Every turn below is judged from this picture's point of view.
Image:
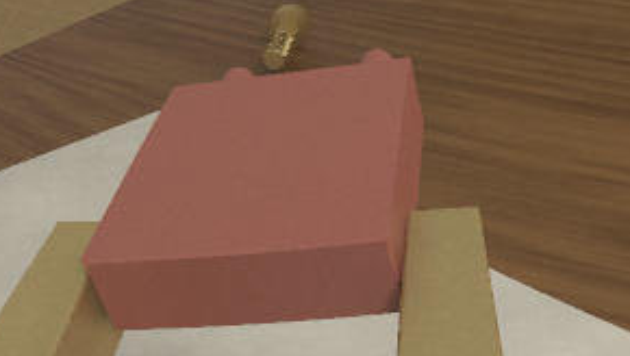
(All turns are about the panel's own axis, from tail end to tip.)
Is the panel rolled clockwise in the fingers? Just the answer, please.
No

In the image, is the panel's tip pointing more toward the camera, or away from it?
Away

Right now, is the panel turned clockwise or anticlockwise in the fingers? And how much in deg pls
3.8° anticlockwise
